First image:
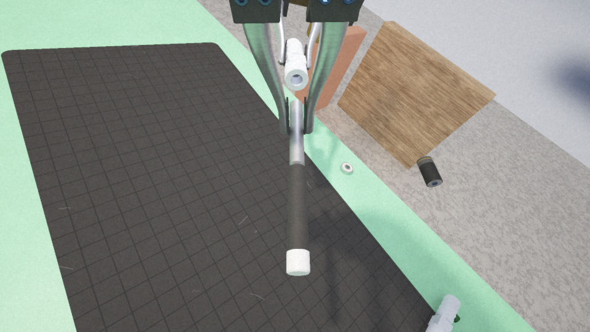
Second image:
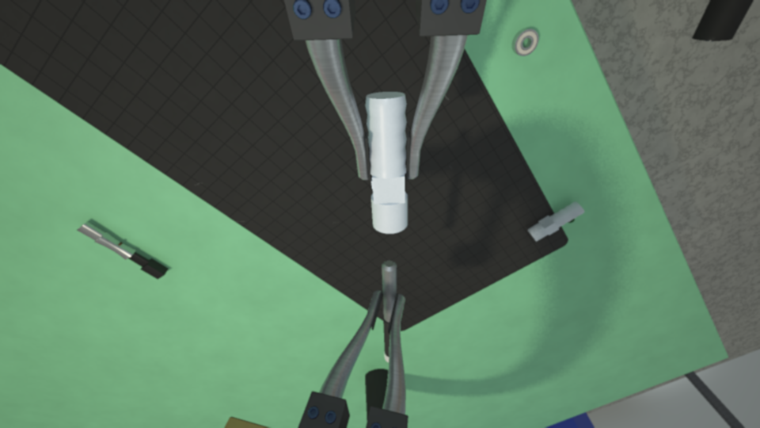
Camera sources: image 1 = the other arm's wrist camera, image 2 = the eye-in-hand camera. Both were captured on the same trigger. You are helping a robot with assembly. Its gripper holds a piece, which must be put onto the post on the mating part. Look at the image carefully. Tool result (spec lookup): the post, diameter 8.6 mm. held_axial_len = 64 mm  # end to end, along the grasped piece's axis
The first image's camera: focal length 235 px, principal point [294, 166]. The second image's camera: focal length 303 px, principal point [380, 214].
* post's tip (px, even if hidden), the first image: [296, 102]
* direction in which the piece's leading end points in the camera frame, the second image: [0.05, 0.86, 0.51]
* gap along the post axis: 29 mm
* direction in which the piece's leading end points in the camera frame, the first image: [0.05, 0.74, -0.67]
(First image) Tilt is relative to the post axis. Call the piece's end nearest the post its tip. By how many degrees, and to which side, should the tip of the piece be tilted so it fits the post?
3° to the left
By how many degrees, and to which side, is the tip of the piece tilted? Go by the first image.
3° to the right
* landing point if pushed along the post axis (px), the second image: [390, 261]
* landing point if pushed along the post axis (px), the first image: [297, 104]
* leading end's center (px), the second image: [390, 224]
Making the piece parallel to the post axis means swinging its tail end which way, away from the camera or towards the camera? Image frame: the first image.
towards
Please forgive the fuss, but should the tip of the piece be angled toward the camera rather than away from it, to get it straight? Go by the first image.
No
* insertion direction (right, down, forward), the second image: [0.03, 0.79, 0.62]
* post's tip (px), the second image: [389, 263]
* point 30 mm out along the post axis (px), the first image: [296, 77]
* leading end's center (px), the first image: [296, 80]
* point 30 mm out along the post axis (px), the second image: [388, 224]
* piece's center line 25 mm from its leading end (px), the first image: [295, 65]
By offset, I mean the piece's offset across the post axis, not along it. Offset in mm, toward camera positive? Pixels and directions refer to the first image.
-2 mm
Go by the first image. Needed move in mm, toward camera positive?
2 mm
